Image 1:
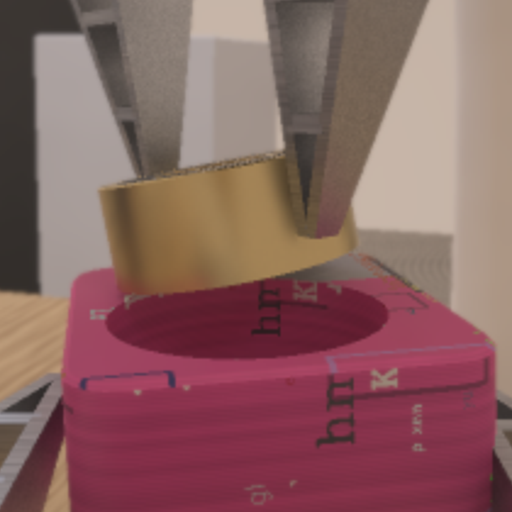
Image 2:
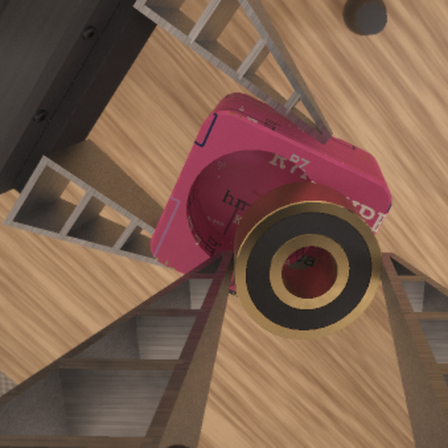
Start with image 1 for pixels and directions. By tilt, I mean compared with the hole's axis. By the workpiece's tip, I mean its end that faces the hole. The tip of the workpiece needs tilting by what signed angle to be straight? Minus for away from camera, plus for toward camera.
-4°
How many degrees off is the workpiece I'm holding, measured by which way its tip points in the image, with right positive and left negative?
9°
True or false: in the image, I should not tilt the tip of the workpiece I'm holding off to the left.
False
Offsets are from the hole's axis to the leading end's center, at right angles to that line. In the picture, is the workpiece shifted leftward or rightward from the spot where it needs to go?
It's shifted leftward.
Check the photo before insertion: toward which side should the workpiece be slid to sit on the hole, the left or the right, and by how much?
The right, 1.1 mm
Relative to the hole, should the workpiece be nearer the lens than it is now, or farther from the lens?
Nearer
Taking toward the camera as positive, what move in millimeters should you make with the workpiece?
17.9 mm
